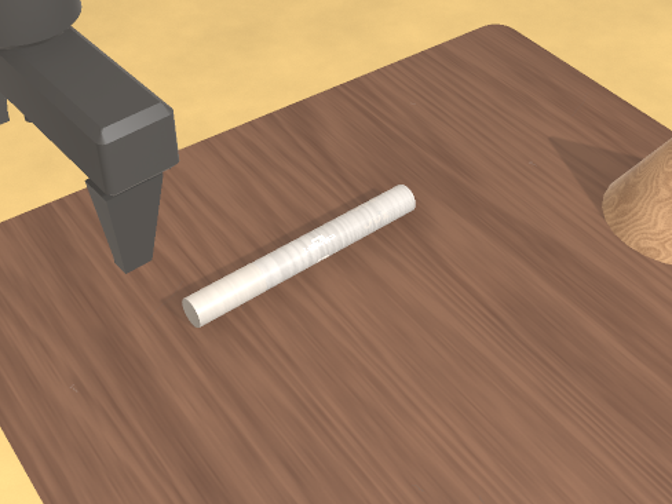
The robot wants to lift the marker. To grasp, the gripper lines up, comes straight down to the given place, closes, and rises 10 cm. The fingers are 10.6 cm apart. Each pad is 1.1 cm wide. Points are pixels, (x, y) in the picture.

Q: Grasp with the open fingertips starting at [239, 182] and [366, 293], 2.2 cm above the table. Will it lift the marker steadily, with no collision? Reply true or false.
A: false
